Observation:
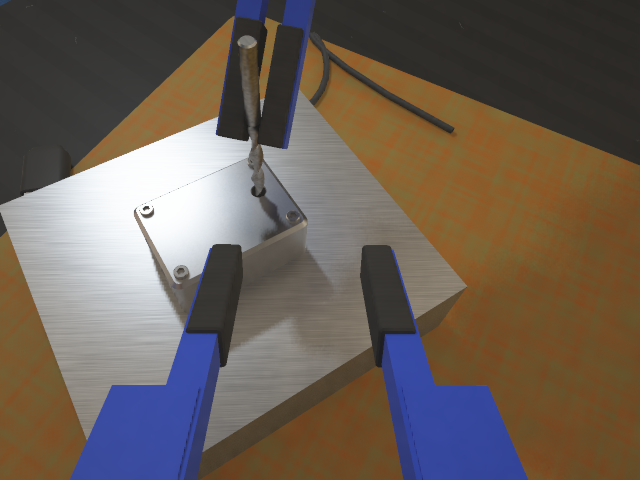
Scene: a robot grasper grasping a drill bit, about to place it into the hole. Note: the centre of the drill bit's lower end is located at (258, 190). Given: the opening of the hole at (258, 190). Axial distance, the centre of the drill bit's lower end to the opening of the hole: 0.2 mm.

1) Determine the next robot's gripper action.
It's lined up and straight, so slide it straight in.

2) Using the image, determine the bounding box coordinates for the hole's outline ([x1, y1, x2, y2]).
[251, 185, 265, 196]

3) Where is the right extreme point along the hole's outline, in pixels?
(265, 190)

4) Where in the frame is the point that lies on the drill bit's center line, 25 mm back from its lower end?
(255, 151)

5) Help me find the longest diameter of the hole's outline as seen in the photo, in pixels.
15

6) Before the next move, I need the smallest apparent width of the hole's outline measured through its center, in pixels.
12

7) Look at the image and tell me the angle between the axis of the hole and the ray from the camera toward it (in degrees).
36.3

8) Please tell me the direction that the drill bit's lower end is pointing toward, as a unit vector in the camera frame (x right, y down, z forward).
[-0.04, 0.52, 0.86]

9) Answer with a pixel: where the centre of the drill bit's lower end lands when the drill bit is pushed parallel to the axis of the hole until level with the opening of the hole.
(258, 191)

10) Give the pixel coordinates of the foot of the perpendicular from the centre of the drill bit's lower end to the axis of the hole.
(258, 190)
